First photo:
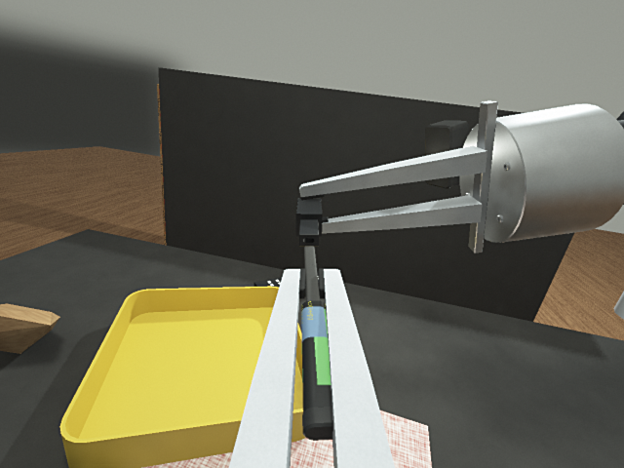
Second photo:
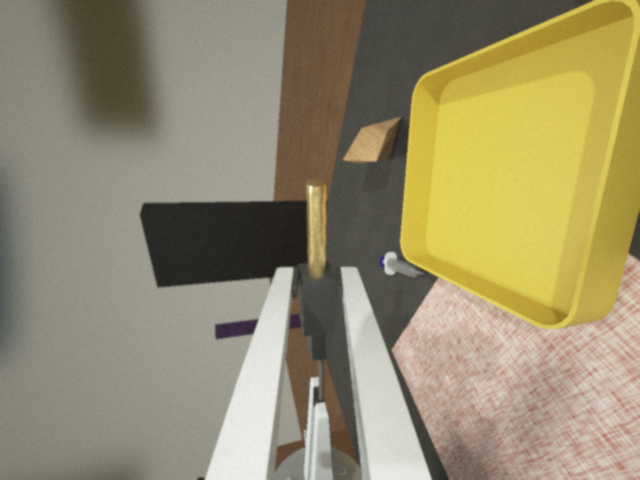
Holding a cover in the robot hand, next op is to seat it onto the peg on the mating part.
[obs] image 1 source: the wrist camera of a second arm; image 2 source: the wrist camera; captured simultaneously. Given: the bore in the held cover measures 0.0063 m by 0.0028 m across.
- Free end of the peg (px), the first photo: (309, 248)
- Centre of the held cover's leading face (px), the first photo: (309, 240)
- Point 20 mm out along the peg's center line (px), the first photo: (308, 232)
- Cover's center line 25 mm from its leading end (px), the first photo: (309, 222)
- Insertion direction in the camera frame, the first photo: [0.04, 0.44, -0.90]
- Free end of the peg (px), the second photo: (321, 358)
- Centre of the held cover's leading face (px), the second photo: (317, 351)
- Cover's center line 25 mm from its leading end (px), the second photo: (316, 314)
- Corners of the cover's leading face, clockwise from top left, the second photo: (308, 344), (322, 343), (326, 359), (311, 361)
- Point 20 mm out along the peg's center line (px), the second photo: (320, 329)
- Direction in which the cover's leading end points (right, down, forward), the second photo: [0.00, 0.88, 0.47]
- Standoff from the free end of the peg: 5.2 mm
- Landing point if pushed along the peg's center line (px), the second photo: (317, 359)
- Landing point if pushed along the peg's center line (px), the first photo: (309, 244)
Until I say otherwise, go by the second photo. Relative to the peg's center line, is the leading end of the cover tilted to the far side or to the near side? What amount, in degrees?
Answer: 2° to the far side
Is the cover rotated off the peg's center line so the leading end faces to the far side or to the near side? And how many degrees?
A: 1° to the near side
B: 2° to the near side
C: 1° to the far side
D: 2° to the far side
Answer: D
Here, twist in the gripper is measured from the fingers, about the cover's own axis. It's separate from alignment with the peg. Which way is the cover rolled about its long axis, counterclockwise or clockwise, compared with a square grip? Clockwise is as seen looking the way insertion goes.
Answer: Counterclockwise
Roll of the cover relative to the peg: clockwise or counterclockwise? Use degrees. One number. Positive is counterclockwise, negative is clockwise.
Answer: 1
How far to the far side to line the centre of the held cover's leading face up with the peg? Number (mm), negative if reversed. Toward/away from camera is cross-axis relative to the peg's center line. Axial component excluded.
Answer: 0.4
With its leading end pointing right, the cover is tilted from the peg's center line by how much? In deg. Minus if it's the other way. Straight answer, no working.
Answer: 0
